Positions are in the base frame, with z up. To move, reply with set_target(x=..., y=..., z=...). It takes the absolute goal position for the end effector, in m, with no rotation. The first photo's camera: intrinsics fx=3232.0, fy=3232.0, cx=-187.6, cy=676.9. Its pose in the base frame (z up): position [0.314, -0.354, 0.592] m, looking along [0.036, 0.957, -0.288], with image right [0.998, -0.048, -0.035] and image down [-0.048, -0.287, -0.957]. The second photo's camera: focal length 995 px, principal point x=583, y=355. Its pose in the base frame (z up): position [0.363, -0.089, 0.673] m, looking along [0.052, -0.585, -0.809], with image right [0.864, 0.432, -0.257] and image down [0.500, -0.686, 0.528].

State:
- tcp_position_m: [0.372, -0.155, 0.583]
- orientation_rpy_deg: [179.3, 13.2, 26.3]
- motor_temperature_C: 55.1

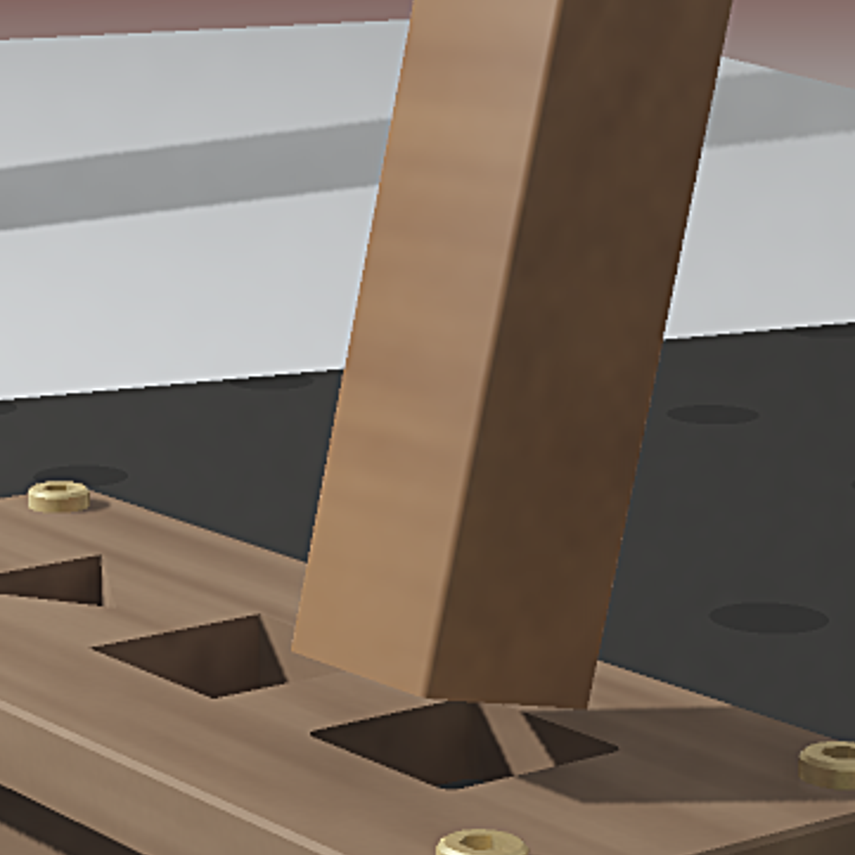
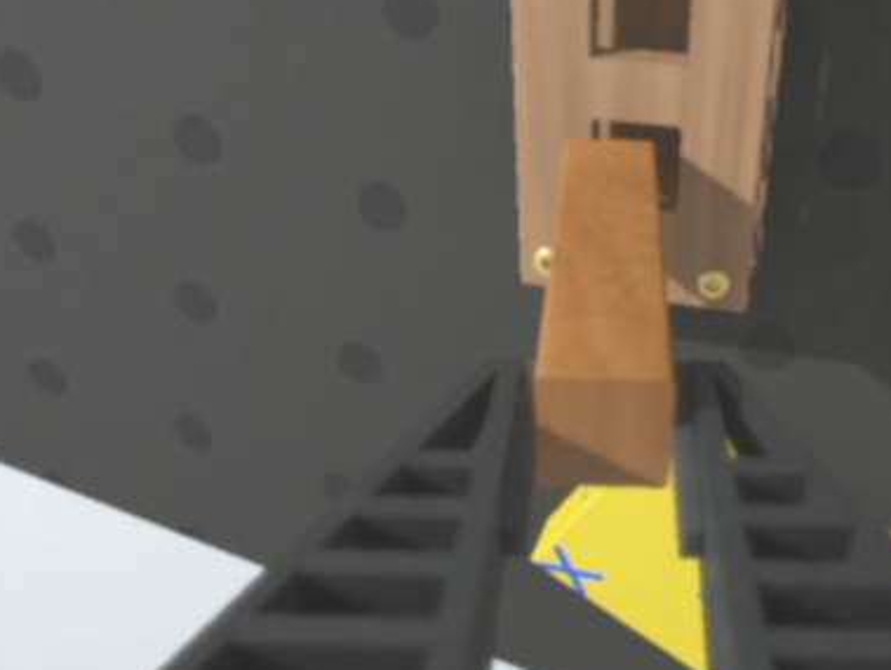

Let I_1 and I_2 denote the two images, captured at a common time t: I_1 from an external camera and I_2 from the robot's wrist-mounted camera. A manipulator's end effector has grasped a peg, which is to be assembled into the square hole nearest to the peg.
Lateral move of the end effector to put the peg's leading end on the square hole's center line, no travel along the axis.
set_target(x=0.374, y=-0.153, z=0.583)

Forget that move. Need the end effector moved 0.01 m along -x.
set_target(x=0.362, y=-0.155, z=0.583)
